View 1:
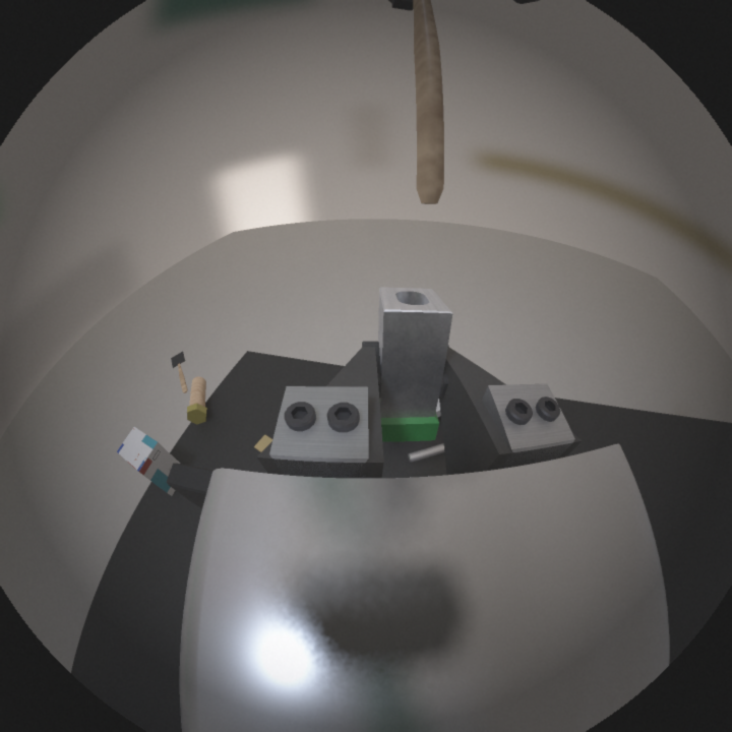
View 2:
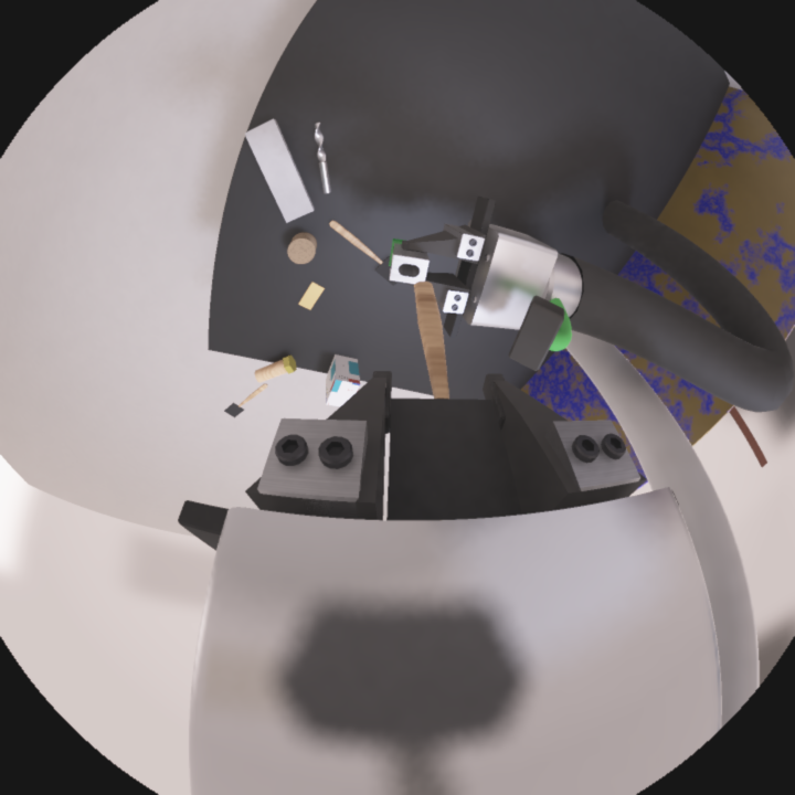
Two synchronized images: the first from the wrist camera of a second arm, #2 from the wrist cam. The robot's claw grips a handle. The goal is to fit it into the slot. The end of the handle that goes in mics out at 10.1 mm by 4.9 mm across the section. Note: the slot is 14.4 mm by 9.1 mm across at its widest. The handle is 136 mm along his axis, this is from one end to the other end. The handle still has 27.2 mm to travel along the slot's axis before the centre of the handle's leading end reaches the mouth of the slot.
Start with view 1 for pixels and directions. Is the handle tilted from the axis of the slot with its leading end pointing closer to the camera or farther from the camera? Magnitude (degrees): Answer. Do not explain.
0 degrees

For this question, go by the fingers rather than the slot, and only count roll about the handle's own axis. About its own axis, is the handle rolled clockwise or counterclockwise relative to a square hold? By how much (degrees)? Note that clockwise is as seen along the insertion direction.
0 degrees

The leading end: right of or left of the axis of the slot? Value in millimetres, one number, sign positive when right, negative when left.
+3.3

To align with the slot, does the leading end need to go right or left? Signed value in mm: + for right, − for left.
-3.3

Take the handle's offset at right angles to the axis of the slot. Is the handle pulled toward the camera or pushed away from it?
pulled

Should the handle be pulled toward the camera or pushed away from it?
pushed

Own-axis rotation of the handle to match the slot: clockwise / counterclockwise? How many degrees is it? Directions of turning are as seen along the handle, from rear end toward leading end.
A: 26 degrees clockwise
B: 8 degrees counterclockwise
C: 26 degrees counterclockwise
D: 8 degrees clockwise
D
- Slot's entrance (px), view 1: (412, 297)
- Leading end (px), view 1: (429, 203)
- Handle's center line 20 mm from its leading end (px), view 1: (429, 130)
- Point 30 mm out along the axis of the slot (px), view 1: (416, 194)
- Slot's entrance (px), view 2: (409, 270)
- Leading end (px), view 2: (422, 283)
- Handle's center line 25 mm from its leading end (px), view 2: (426, 301)
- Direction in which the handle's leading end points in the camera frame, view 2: [0.01, -0.68, 0.73]
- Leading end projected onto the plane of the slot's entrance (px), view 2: (419, 269)
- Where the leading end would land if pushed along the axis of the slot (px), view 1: (423, 304)

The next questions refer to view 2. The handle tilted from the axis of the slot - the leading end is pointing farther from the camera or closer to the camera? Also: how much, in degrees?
0 degrees

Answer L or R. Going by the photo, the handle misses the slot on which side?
R
